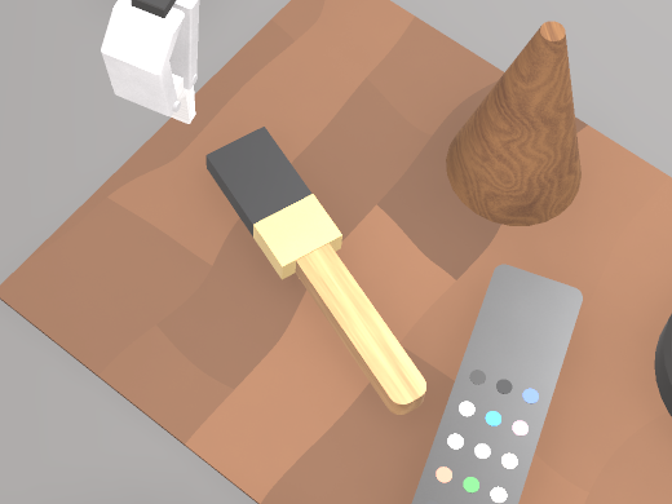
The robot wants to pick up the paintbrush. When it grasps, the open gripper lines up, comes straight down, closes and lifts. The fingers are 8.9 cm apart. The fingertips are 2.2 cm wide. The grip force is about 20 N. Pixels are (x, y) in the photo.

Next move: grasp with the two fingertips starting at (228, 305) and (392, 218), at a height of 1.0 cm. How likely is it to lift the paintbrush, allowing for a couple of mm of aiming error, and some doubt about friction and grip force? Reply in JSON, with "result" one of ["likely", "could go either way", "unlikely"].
{"result": "could go either way"}
